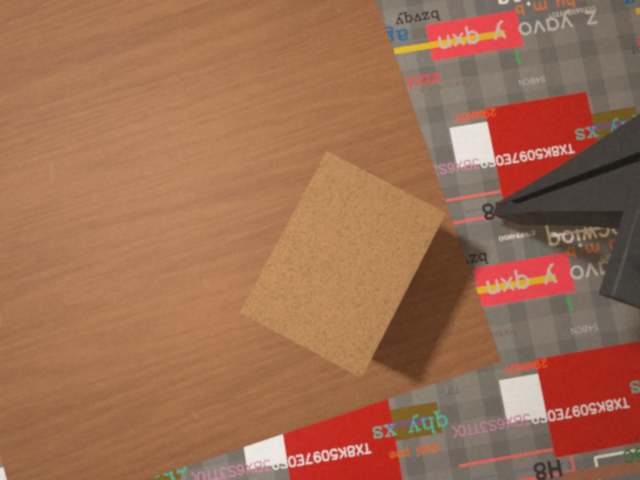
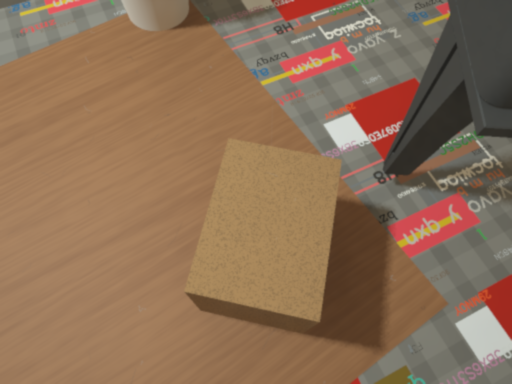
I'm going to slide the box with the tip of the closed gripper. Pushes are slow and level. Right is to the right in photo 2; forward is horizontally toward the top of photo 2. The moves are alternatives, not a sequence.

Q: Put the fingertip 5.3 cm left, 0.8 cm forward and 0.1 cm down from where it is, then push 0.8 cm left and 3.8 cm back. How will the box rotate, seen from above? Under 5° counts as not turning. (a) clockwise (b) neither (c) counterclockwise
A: a

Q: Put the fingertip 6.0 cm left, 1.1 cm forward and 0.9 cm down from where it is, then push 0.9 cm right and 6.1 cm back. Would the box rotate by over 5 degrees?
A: Yes
